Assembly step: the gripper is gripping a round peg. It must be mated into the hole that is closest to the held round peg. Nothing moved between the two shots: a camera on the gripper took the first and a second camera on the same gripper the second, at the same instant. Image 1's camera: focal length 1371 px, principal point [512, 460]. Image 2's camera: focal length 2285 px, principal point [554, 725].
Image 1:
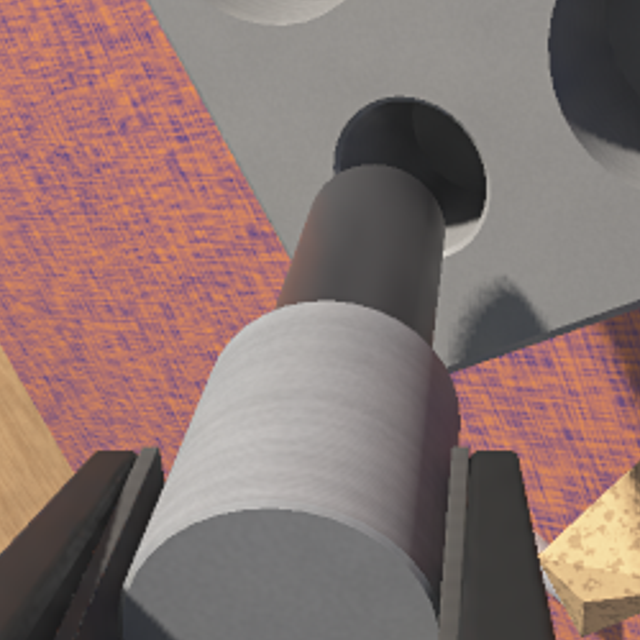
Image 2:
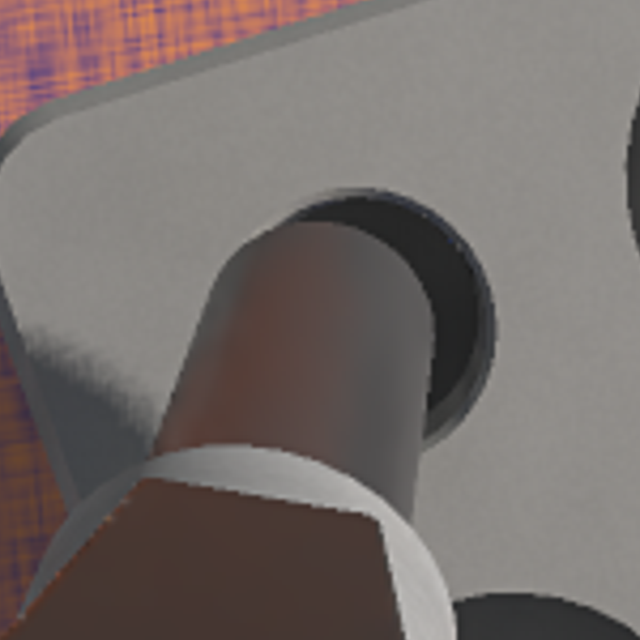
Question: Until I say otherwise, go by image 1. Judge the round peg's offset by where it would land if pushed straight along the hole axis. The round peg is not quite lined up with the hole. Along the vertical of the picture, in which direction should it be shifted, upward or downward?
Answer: Upward
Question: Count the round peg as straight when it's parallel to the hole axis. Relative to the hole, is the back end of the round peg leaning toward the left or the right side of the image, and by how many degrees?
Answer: Toward the right side, 19 degrees
